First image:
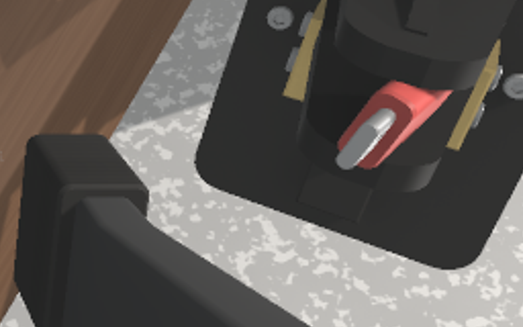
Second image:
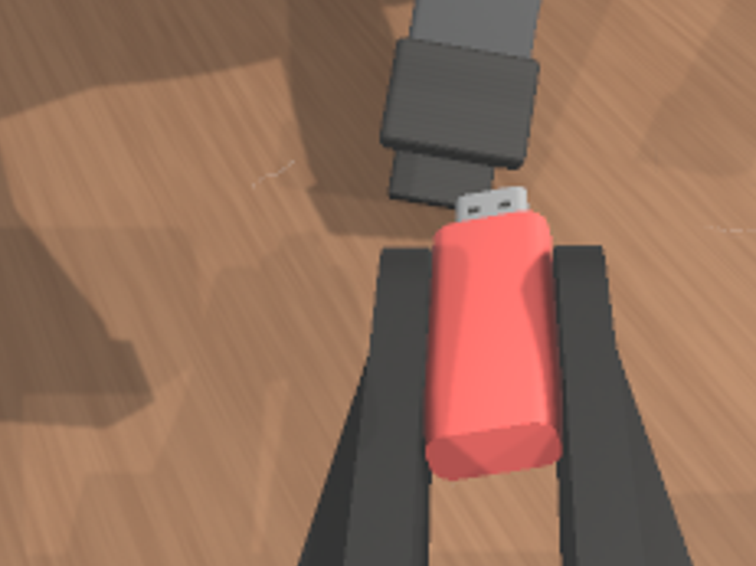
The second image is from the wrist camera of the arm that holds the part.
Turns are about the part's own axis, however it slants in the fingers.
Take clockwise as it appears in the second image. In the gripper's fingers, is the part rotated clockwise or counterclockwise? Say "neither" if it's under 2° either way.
Counterclockwise
